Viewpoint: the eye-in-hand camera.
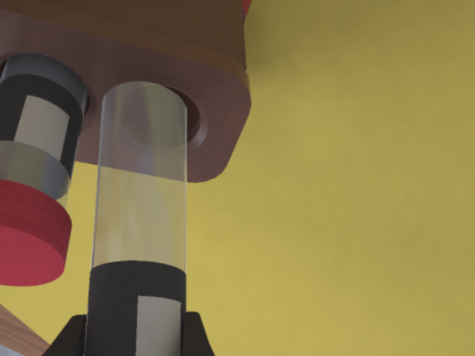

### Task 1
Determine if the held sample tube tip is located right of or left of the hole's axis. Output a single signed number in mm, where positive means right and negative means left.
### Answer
-4.1
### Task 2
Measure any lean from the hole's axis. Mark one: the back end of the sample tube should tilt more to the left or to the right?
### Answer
left
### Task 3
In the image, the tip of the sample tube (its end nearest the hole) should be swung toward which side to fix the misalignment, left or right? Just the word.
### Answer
right
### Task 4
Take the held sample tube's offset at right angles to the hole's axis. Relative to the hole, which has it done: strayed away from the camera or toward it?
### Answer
toward
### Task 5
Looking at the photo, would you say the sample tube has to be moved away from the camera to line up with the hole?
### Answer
Yes
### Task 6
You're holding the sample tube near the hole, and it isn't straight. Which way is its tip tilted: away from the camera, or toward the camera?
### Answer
toward
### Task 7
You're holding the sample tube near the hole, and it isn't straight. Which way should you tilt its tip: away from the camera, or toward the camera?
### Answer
away
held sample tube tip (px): [145, 107]
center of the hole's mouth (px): [160, 124]
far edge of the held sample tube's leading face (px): [144, 129]
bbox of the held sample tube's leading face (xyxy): [106, 81, 182, 129]
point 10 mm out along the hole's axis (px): [158, 151]
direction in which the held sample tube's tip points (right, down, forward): [-0.03, -0.96, 0.29]
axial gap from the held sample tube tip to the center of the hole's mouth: 7.5 mm
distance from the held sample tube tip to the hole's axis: 12.1 mm
